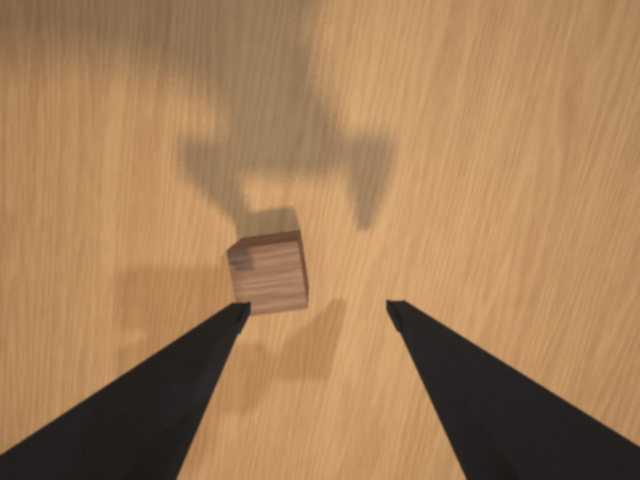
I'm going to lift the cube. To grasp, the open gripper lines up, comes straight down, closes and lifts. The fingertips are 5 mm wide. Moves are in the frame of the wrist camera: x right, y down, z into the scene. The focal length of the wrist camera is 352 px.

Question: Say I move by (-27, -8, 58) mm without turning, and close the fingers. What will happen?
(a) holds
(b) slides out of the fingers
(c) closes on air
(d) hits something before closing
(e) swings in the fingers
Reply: a
